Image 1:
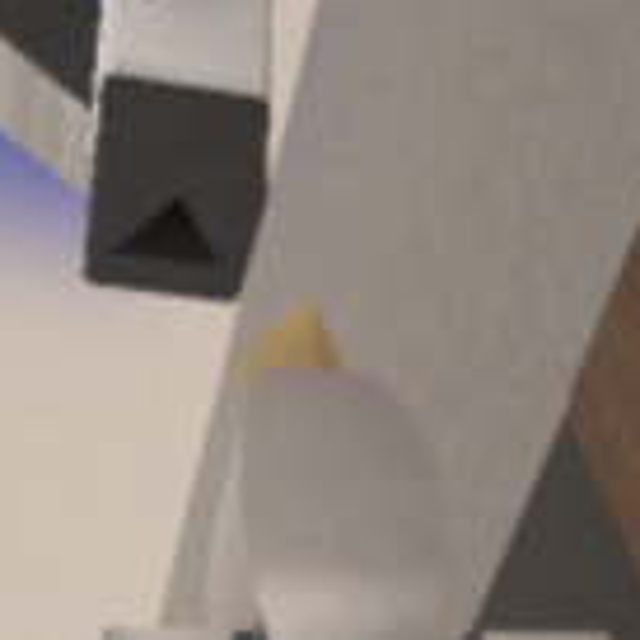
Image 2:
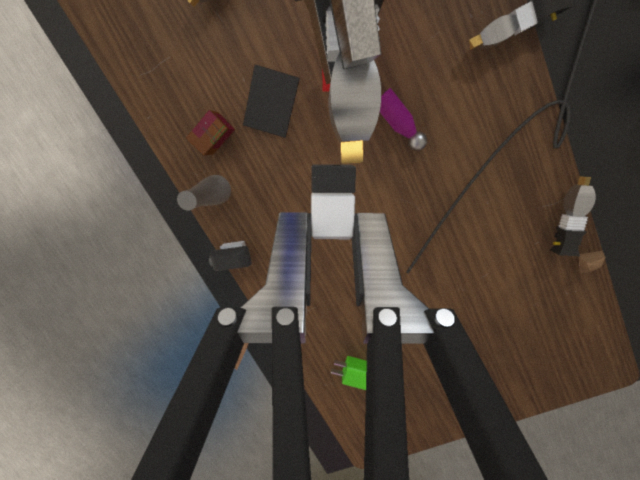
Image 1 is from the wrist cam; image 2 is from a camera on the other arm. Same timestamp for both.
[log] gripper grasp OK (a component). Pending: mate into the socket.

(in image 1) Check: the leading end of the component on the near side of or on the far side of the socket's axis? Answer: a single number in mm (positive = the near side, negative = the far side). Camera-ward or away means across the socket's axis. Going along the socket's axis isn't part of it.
-10.2
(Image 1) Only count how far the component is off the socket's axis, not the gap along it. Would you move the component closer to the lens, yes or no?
Yes
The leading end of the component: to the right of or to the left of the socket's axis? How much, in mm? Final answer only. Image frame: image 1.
10.2 mm right
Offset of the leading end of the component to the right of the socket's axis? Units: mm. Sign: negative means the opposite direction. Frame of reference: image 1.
10.2
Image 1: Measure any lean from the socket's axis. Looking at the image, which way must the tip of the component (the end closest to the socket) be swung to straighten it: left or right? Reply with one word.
right
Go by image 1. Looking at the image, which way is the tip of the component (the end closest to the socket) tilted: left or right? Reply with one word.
left
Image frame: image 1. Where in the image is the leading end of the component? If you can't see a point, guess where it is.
[298, 331]
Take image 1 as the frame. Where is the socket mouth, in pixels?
[171, 240]
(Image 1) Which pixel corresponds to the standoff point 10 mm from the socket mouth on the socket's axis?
[166, 351]
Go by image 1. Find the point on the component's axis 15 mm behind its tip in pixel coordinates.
[313, 487]
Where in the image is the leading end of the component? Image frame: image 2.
[354, 162]
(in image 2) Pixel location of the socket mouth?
[333, 165]
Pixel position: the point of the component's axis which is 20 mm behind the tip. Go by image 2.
[353, 104]
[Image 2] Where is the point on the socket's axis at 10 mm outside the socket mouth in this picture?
[333, 133]
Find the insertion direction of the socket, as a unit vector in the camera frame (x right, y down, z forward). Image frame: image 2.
[-0.01, 0.96, 0.28]
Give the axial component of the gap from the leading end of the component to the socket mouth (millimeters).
0.4
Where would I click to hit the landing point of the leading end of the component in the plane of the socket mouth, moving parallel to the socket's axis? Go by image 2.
[354, 163]
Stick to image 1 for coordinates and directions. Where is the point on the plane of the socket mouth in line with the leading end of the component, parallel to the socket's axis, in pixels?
[298, 327]
